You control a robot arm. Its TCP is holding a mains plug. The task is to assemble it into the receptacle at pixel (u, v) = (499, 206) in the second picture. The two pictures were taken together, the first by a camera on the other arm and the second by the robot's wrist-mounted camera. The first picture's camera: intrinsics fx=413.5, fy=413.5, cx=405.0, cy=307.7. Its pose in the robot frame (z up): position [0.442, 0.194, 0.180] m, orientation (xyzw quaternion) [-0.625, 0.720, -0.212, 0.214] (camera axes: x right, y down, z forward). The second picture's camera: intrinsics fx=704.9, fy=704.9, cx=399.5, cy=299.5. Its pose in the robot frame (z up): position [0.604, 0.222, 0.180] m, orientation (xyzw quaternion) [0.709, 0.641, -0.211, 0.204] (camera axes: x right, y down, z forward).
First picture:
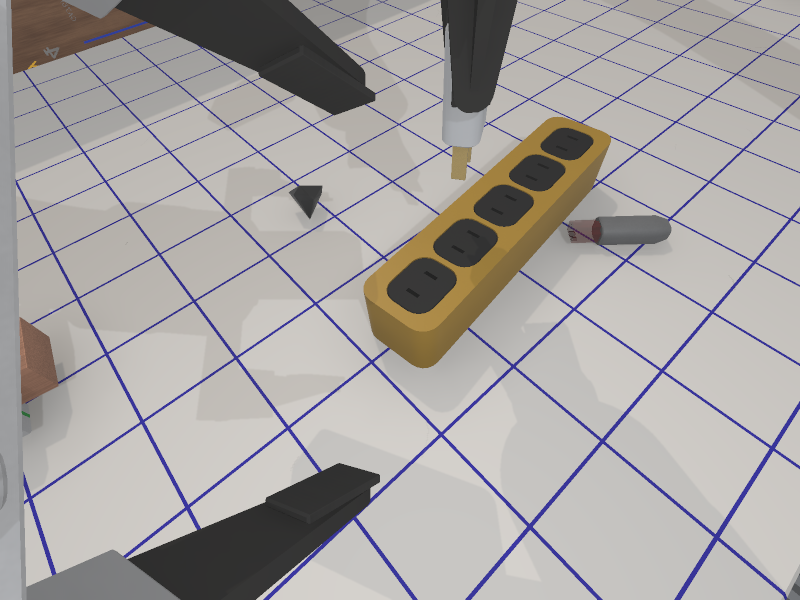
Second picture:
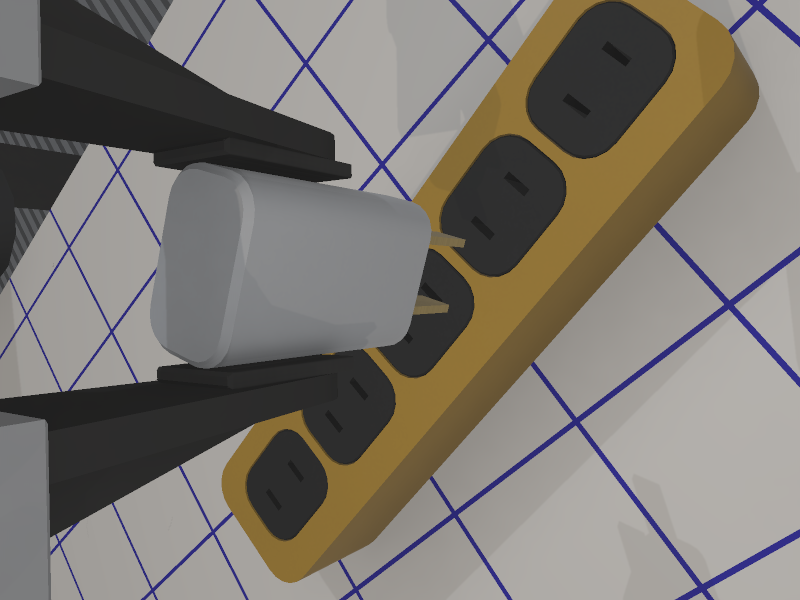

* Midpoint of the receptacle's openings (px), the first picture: [465, 241]
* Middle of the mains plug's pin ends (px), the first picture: [460, 170]
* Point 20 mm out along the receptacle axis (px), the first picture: [469, 209]
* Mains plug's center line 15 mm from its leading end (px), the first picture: [463, 139]
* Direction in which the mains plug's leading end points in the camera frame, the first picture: [0.04, 0.57, 0.82]
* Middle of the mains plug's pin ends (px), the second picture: [443, 271]
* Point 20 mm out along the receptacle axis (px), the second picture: [455, 197]
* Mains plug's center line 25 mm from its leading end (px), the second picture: [364, 269]
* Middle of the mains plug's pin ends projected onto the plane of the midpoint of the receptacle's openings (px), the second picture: [510, 273]
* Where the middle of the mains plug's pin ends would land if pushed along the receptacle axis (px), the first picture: [457, 219]

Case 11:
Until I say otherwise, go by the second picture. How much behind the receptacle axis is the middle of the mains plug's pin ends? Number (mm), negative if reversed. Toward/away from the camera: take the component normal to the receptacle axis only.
-4.9

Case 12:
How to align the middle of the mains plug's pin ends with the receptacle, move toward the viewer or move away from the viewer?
Away

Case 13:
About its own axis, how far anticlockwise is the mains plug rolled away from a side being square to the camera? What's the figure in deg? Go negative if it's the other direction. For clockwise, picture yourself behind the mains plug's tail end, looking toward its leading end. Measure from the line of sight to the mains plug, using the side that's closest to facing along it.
-14

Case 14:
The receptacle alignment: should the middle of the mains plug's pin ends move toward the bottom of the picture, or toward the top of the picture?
Up

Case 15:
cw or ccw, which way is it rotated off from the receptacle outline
ccw

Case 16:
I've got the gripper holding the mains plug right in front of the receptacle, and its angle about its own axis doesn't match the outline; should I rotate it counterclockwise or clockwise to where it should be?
Rotate it 26° clockwise.

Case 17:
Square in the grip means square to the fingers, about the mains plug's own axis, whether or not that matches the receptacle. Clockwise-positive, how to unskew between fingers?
-17°

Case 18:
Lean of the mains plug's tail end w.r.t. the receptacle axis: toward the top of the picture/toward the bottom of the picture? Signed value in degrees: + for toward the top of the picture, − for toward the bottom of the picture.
0

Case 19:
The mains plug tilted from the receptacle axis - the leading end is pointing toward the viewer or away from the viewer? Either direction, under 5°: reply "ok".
ok

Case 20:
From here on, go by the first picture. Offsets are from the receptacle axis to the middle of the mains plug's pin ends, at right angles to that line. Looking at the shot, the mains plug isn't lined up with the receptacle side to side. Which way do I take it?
Right
